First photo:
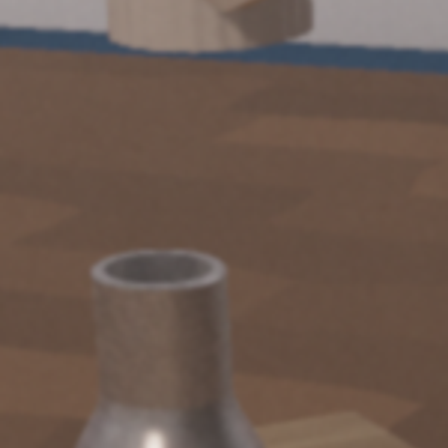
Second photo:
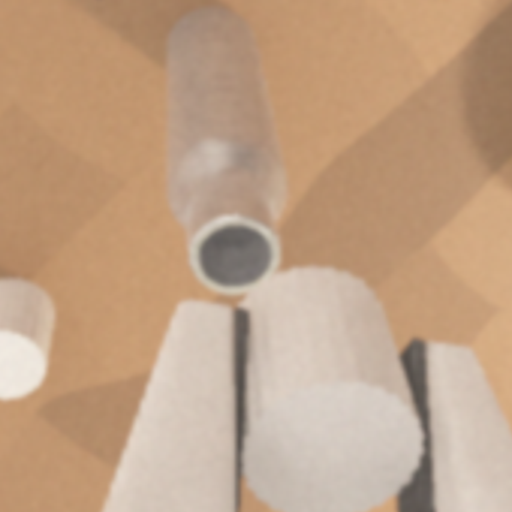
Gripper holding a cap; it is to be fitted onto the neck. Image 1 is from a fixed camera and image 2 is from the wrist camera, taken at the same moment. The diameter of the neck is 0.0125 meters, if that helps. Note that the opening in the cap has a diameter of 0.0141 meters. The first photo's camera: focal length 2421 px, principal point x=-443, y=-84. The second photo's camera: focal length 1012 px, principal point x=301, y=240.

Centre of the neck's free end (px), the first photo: x=158, y=268
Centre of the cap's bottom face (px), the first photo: x=210, y=30
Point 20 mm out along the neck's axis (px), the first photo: x=145, y=62
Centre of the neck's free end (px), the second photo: x=235, y=256
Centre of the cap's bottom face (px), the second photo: x=307, y=332
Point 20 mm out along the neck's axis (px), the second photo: x=245, y=344
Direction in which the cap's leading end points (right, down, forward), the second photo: [-0.11, -0.51, 0.85]
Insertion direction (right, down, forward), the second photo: [-0.11, -0.51, 0.85]
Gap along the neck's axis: 0.024 m
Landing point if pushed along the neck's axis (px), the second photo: x=286, y=229
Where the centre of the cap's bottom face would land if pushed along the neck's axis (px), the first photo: x=225, y=283
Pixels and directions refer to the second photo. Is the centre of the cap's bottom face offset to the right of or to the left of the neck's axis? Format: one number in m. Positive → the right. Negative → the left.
0.007
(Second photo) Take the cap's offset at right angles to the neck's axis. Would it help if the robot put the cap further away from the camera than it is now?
Yes
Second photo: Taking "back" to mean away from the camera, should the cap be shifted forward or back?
back
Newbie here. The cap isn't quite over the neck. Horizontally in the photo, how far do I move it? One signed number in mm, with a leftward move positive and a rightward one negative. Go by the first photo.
+6 mm
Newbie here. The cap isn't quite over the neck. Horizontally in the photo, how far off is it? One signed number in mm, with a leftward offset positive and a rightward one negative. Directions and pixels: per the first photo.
-6 mm
